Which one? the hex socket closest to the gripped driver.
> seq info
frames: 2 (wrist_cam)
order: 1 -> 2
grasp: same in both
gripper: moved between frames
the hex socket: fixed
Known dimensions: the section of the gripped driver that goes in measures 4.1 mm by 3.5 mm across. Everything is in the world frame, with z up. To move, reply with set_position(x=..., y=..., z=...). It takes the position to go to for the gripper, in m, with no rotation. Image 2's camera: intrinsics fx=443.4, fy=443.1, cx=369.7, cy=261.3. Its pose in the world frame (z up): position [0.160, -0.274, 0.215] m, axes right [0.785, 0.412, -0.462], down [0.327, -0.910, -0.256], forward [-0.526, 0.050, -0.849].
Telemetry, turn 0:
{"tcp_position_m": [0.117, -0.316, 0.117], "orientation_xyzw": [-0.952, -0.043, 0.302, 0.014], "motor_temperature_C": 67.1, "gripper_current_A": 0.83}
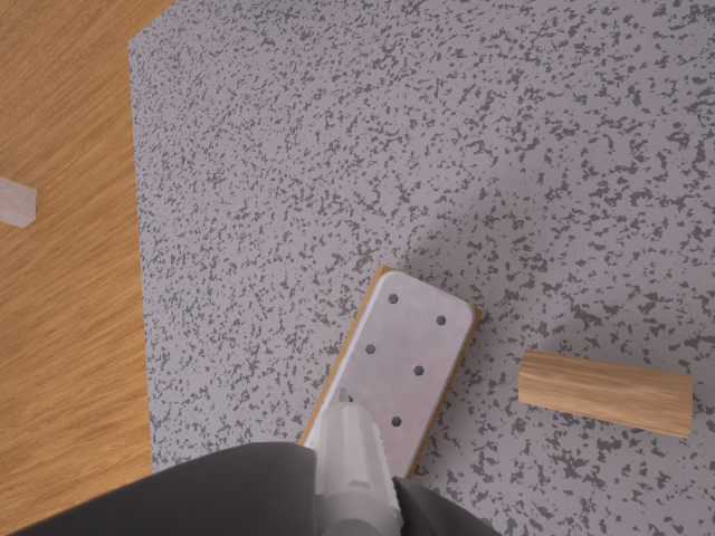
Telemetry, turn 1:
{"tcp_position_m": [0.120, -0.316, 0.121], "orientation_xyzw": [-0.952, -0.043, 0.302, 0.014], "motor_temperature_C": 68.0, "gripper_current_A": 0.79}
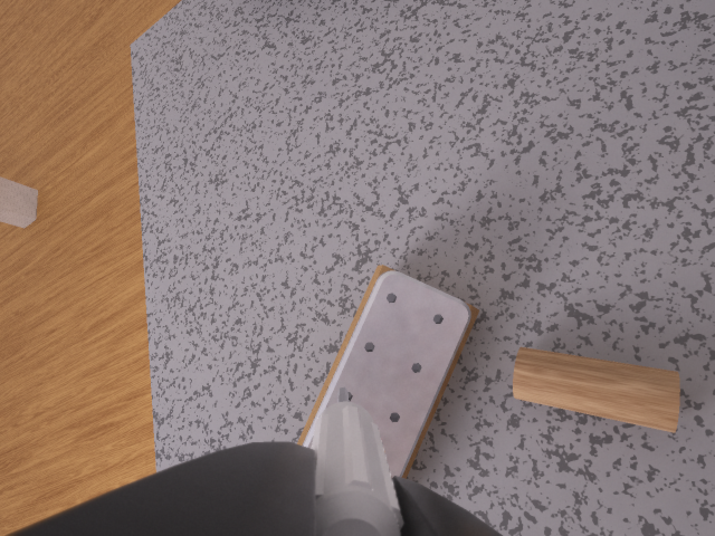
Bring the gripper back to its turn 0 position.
set_position(x=0.117, y=-0.316, z=0.117)
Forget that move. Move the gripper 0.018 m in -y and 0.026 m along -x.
set_position(x=0.094, y=-0.334, z=0.121)
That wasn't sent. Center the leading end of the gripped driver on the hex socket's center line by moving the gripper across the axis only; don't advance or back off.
set_position(x=0.124, y=-0.322, z=0.118)
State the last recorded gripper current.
0.79 A
